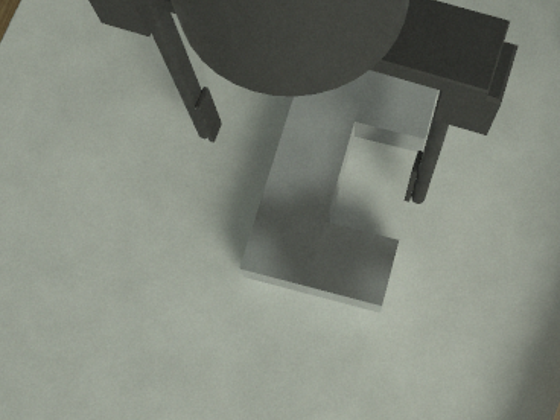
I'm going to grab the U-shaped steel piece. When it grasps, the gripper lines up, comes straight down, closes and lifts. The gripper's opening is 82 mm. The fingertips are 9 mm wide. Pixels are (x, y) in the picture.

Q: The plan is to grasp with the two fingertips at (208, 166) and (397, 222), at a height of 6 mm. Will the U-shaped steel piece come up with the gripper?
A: Yes
